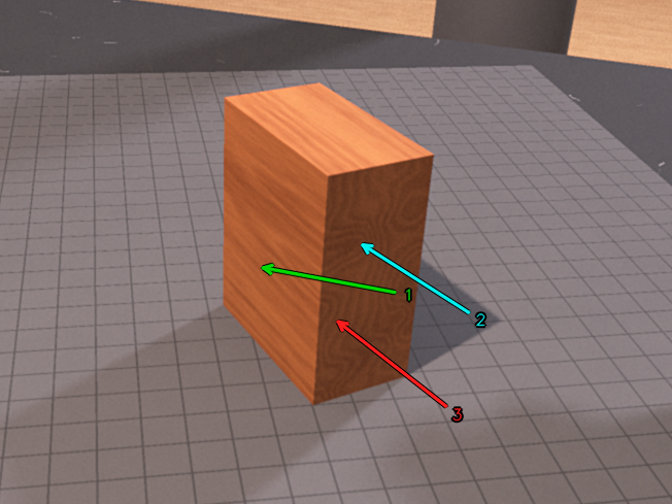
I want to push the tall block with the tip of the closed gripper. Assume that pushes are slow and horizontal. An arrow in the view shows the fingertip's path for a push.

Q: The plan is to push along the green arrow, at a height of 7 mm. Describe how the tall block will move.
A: It slides, and turns counterclockwise by about 25° (seen from above).
